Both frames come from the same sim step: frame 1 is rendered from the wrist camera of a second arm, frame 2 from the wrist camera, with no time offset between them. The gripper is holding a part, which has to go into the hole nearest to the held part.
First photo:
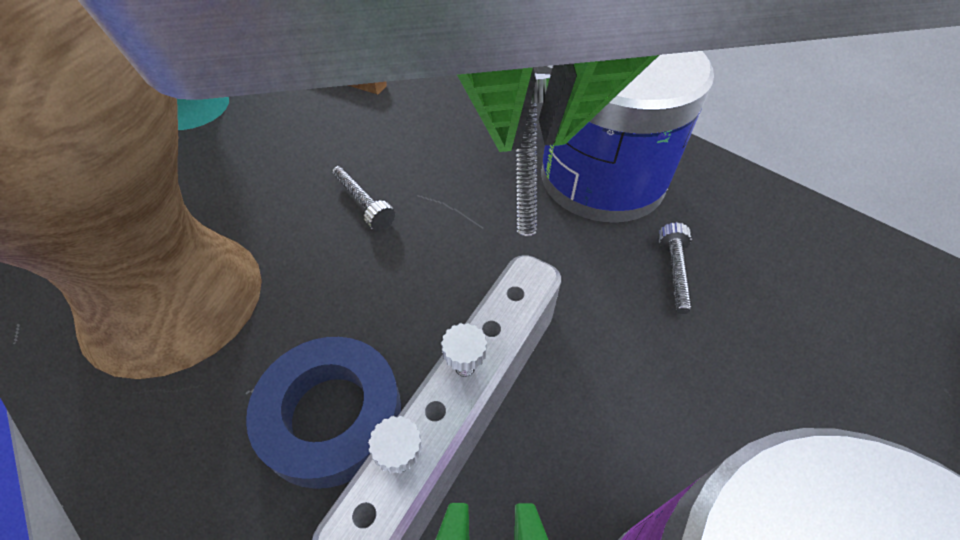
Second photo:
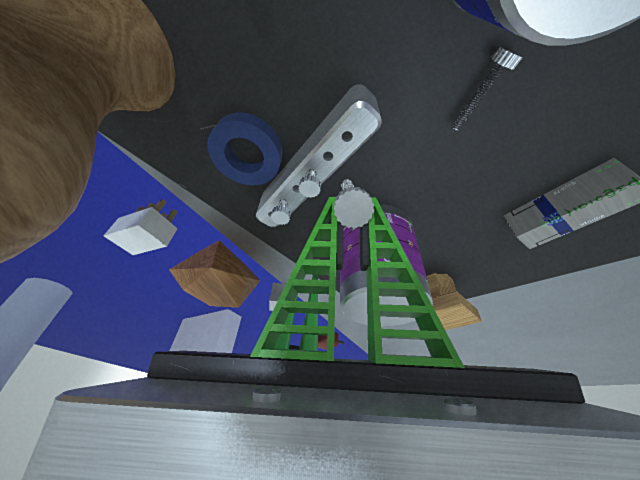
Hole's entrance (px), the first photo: (515, 293)
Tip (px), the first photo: (527, 232)
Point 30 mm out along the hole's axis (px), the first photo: (523, 231)
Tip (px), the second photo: (347, 184)
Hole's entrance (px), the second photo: (347, 136)
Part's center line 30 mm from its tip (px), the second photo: (352, 202)
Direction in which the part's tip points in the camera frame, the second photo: [0.04, -0.39, 0.92]
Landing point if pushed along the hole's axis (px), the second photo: (346, 144)
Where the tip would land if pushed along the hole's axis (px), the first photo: (517, 305)
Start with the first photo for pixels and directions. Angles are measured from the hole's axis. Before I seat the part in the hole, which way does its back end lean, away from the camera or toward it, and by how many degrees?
Away from the camera, by 24.9 degrees.
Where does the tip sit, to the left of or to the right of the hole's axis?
Right
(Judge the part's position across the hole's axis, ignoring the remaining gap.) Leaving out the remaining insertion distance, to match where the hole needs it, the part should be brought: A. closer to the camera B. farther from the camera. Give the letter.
B
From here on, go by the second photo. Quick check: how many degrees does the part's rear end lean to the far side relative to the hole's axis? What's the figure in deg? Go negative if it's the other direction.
-25.7
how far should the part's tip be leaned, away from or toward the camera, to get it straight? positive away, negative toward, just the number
-25.7°
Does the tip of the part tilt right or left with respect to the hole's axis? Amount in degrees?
Left, 2.9 deg
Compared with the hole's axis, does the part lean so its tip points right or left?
Left
